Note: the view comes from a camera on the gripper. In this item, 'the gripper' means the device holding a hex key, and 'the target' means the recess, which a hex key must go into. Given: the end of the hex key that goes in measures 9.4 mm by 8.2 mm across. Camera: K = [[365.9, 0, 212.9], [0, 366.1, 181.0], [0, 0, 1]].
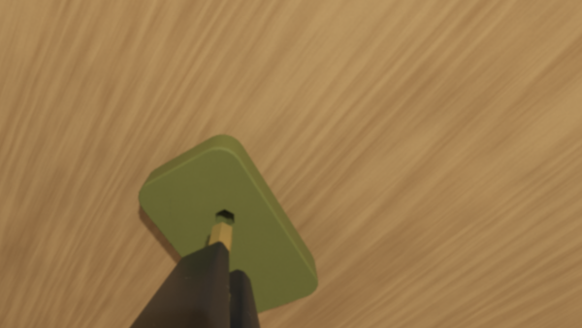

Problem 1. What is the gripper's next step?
It's lined up and straight, so push it straight in.
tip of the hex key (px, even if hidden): (222, 230)
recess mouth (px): (224, 218)
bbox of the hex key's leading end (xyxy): [214, 222, 231, 237]
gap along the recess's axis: 9.4 mm
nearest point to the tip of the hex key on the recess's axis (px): (222, 230)
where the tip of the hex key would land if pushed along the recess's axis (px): (225, 218)
